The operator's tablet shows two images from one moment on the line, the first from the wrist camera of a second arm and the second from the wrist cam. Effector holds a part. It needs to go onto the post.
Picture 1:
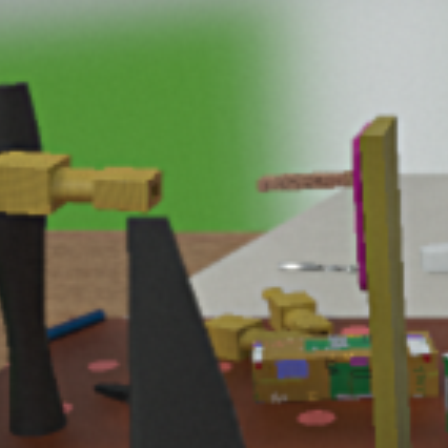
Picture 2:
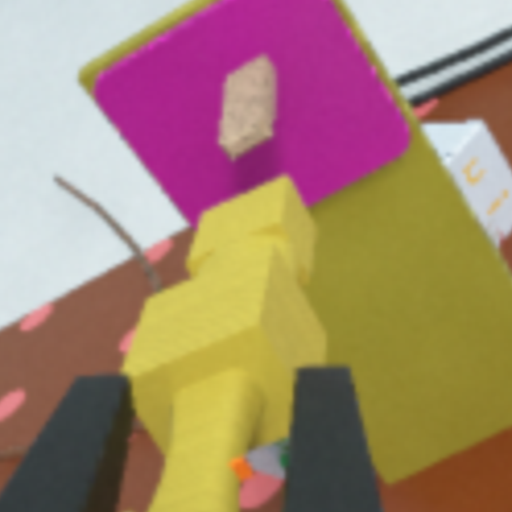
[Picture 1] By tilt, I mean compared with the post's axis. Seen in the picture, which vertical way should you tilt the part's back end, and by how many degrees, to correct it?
Down, 6°
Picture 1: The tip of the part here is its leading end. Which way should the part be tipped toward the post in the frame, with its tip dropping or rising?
rising
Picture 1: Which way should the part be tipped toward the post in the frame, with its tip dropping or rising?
rising
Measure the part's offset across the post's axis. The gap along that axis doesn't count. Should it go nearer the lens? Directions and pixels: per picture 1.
No
